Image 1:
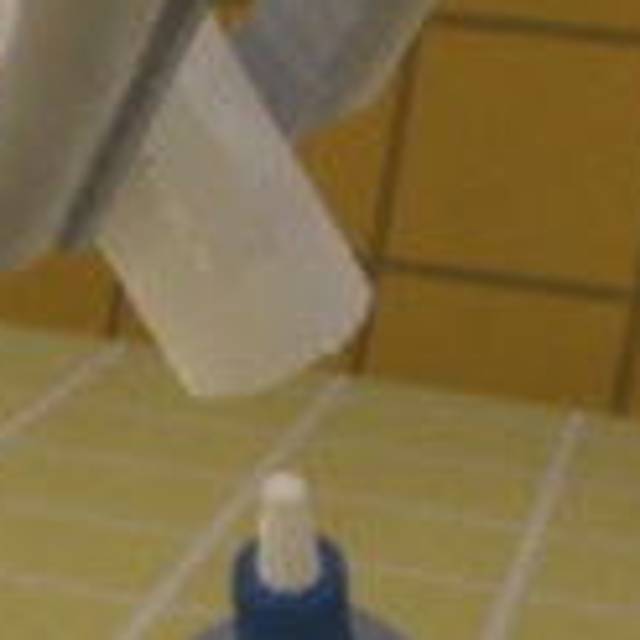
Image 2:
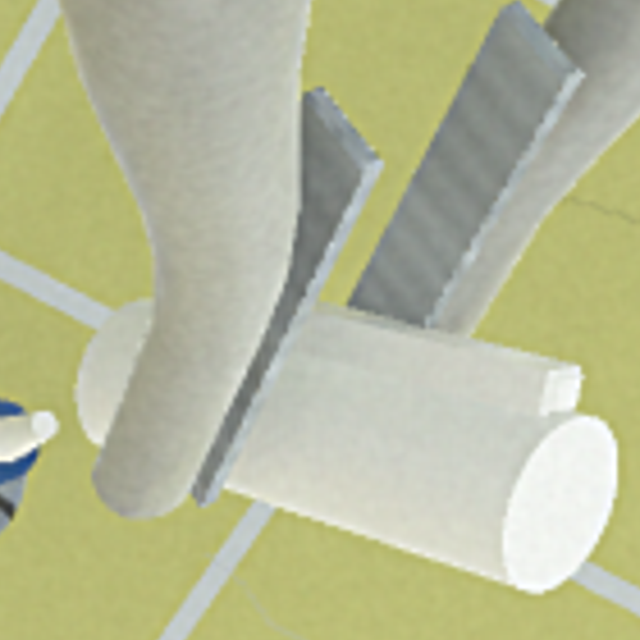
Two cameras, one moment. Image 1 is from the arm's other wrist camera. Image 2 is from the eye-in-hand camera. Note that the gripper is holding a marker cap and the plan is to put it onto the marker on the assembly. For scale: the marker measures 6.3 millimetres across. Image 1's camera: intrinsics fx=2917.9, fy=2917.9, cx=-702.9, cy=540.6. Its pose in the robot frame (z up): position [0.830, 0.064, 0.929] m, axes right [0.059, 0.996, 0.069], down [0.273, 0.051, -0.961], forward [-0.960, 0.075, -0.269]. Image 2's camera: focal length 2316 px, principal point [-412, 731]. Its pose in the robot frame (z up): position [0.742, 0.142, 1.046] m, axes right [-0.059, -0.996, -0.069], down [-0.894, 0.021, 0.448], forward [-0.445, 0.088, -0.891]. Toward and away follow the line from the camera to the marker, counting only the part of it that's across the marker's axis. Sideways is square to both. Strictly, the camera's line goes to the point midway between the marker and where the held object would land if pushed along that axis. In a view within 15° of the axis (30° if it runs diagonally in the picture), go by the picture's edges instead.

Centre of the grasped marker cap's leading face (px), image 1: [279, 342]
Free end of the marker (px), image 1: [283, 486]
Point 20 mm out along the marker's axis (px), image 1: [264, 188]
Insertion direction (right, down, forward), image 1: [0.27, 0.68, 0.68]
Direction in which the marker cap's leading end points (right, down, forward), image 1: [0.56, 0.79, 0.26]
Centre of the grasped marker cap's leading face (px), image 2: [127, 373]
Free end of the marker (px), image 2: [44, 424]
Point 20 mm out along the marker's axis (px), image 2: [200, 366]
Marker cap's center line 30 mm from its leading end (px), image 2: [543, 499]
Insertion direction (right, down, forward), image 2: [-0.27, 0.05, 0.96]
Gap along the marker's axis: 11 mm
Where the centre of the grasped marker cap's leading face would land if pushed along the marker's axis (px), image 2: [44, 406]
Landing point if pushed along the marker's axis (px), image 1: [289, 504]
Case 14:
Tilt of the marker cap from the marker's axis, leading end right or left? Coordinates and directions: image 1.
Right
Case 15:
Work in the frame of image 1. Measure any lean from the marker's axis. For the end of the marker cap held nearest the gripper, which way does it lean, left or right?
left
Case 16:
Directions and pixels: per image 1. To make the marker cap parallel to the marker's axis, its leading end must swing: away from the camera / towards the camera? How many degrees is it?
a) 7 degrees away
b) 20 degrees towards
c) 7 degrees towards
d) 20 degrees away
d
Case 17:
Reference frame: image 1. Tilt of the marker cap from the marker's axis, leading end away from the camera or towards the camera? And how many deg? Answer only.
Towards, 20 degrees
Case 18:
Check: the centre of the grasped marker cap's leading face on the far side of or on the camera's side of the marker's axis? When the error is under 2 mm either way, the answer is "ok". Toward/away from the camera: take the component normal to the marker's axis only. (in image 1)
ok
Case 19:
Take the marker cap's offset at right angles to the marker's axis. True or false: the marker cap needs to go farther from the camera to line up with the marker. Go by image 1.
True
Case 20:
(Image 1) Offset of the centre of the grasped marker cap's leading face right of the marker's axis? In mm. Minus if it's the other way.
0
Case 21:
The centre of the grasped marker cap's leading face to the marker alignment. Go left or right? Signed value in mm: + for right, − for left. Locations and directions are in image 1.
0
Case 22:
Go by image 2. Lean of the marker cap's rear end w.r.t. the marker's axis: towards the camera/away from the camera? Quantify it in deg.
Away, 11 degrees
